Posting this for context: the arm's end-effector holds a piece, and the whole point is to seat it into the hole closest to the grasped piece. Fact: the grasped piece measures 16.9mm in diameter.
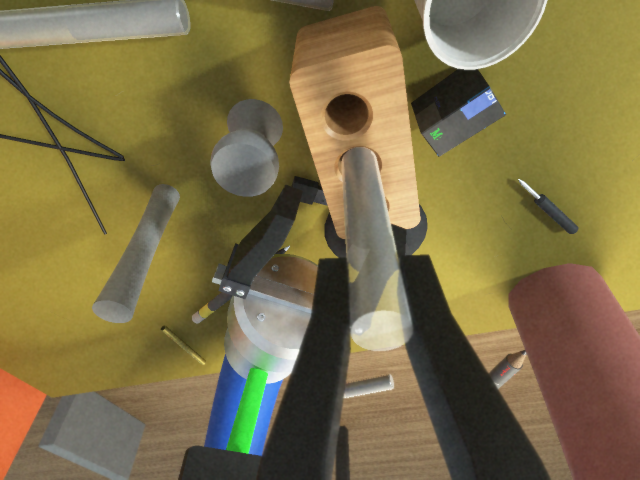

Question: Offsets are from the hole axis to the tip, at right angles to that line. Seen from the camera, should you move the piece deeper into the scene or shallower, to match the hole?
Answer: Deeper
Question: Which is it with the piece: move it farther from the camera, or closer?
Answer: Move it farther from the camera, 8.1 mm.
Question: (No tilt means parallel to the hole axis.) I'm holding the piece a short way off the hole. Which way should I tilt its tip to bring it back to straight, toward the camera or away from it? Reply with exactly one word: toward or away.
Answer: toward
